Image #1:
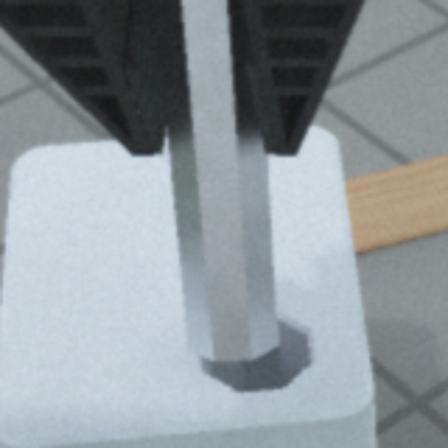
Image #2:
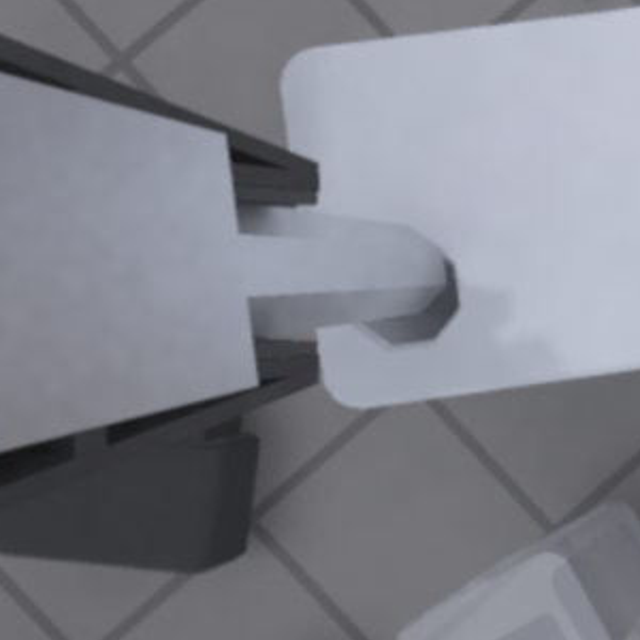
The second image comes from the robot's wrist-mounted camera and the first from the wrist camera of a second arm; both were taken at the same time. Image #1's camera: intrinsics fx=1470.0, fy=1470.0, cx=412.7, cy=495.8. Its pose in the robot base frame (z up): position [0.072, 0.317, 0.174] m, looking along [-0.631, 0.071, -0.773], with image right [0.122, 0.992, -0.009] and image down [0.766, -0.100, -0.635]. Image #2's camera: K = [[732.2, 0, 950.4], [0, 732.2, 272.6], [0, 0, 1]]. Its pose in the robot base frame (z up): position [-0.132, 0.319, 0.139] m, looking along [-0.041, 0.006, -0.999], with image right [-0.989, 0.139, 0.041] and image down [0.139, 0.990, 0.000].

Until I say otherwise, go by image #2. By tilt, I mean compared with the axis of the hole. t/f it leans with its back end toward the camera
true

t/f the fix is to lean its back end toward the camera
false

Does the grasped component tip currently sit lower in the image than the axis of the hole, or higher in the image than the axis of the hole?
Higher
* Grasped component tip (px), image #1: (233, 338)
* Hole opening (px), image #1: (257, 350)
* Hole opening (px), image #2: (402, 293)
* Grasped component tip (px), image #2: (393, 271)
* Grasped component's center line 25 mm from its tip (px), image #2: (283, 272)
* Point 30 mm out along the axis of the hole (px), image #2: (167, 303)
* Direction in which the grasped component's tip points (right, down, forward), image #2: [-0.30, -0.01, 0.95]
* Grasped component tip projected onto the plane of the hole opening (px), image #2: (404, 271)
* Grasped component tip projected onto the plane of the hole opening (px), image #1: (235, 349)
